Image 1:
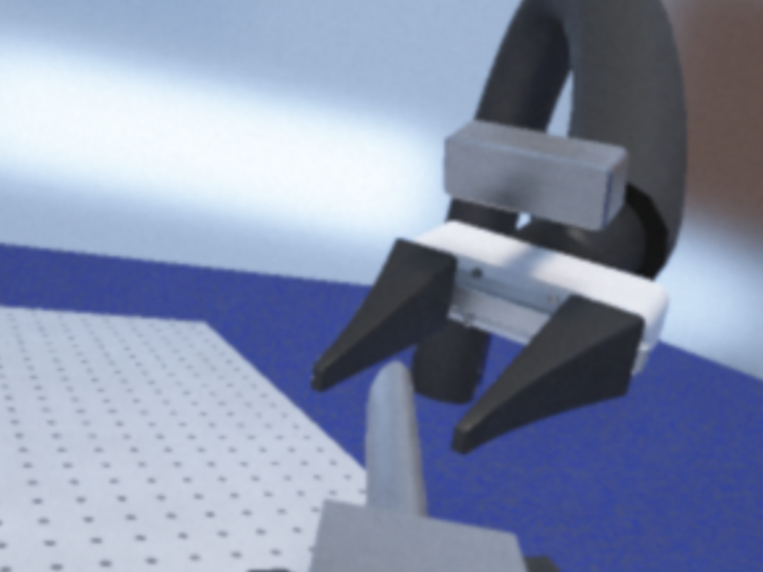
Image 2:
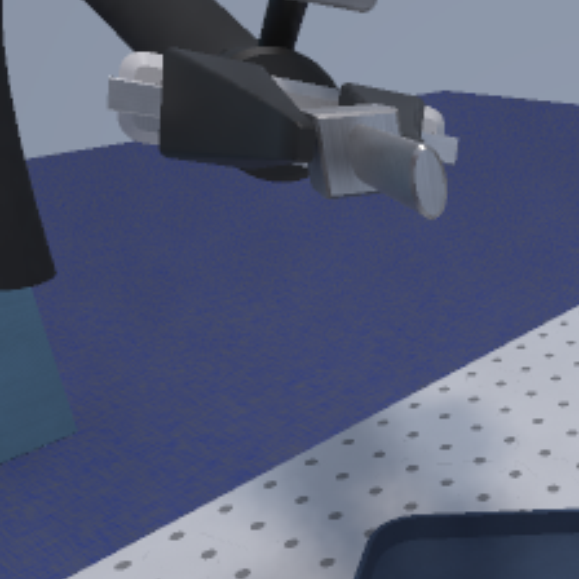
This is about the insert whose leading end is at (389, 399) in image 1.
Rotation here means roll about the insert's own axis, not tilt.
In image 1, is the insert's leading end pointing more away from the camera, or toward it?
away

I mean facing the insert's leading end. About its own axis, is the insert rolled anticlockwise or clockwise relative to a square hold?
anticlockwise
